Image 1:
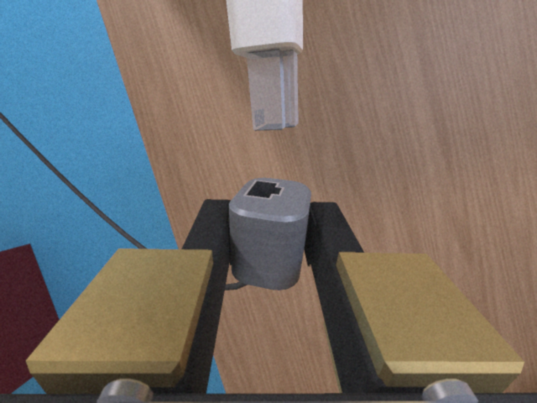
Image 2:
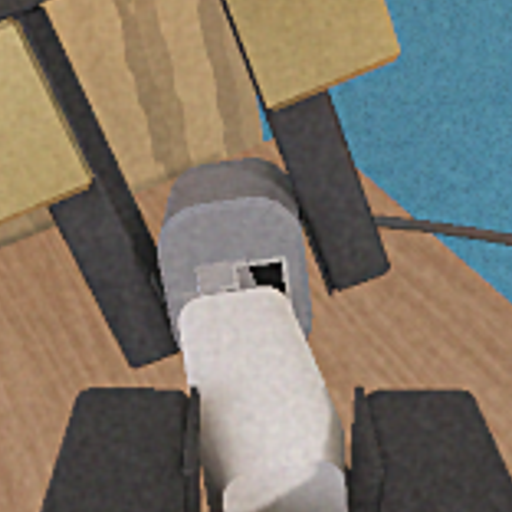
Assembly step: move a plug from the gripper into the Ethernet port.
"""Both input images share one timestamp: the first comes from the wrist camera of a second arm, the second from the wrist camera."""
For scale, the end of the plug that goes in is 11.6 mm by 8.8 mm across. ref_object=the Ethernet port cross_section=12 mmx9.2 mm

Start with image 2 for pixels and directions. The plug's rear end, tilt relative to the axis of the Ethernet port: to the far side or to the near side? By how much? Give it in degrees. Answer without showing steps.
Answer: 0°
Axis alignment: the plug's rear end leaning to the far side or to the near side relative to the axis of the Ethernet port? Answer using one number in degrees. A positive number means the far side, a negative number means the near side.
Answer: 0
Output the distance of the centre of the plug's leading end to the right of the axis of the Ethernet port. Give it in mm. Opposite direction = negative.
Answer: -5.4
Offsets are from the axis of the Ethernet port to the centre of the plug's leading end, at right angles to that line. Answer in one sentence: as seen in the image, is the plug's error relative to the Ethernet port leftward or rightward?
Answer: Its error is leftward.
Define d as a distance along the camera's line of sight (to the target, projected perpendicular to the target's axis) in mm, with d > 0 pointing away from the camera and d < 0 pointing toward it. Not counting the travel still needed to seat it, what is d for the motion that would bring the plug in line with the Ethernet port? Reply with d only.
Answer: 8.2
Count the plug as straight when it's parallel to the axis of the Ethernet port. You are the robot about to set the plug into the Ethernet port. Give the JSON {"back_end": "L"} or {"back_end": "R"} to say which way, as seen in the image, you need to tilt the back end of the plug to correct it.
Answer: {"back_end": "L"}
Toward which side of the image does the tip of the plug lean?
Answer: Left
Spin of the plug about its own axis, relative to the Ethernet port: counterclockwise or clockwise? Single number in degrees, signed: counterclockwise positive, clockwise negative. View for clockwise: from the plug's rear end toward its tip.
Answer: -1
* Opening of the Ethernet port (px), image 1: (262, 189)
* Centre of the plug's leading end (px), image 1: (273, 126)
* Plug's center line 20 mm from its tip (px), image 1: (268, 25)
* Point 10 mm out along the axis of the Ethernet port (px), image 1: (263, 157)
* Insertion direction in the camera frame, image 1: [-0.04, 0.90, 0.44]
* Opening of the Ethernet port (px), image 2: (264, 300)
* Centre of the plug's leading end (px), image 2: (226, 303)
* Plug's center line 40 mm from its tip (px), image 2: (270, 461)
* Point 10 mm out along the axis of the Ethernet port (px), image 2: (266, 327)
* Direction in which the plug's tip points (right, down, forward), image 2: [-0.14, -0.48, 0.87]
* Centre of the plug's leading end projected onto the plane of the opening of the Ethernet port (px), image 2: (227, 250)
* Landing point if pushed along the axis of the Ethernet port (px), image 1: (269, 203)
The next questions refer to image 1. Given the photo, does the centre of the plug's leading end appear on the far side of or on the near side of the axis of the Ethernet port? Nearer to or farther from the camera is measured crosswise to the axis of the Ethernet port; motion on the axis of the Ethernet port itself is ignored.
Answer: Near side
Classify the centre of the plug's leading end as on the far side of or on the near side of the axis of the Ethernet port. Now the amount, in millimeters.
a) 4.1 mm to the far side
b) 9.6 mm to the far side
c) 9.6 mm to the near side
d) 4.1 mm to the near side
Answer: c
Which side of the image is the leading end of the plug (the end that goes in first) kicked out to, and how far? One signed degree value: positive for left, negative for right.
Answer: -6°
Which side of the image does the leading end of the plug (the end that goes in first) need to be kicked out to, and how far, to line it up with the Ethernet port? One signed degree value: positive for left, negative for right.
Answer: 6°
